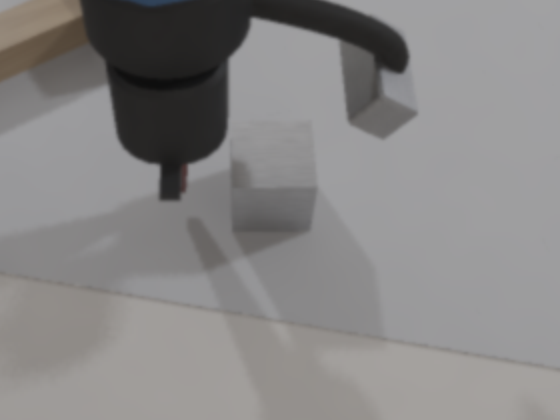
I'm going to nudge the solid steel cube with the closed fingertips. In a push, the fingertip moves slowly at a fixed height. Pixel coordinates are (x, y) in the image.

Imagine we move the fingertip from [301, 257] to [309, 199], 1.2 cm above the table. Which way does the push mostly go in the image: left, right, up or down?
up

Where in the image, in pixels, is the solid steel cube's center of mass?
[271, 177]

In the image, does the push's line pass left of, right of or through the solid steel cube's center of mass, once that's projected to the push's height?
Right of it

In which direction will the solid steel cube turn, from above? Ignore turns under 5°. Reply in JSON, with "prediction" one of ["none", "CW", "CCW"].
{"prediction": "CCW"}
